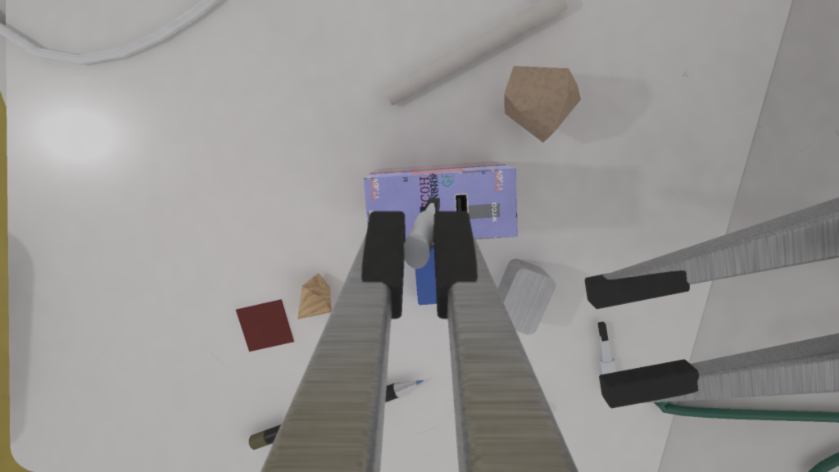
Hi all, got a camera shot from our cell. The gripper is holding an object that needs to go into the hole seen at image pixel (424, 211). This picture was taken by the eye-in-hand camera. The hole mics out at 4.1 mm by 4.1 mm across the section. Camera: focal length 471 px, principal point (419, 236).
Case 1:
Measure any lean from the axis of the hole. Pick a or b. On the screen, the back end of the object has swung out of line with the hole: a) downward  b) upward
a

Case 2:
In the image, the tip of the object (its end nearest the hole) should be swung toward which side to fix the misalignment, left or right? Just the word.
left

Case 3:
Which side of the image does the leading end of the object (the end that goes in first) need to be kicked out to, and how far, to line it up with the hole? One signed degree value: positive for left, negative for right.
7°

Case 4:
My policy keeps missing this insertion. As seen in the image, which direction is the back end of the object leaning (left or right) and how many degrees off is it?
Left, 7 degrees

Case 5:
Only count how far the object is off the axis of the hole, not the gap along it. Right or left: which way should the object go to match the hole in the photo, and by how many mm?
Left, 3 mm

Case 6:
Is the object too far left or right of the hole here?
right

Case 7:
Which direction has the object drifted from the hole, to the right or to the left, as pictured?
It has drifted to the right.

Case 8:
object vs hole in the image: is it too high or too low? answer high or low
high

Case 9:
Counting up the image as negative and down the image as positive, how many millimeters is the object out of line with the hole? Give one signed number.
-9 mm

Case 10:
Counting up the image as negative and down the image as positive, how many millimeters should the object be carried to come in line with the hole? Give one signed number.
+9 mm
